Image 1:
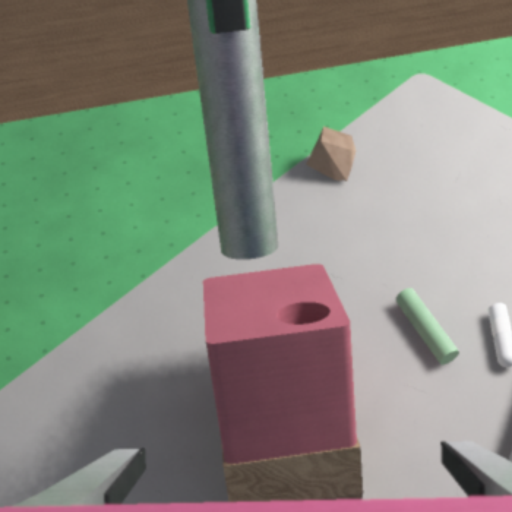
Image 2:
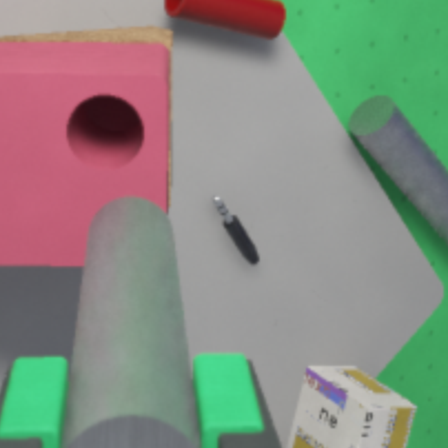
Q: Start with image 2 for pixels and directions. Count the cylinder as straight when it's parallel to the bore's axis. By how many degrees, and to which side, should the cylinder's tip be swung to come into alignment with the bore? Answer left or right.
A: 3 degrees, right

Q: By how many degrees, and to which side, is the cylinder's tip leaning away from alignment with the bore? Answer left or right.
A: 3 degrees, left

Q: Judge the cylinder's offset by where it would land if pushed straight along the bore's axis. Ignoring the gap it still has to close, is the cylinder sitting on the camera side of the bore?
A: No

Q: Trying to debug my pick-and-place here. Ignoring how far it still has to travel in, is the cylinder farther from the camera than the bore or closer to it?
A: Farther

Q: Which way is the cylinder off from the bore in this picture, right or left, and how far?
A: Right, 12.7 mm

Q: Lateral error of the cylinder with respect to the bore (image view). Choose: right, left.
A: Right

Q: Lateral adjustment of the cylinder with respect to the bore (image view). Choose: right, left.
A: Left
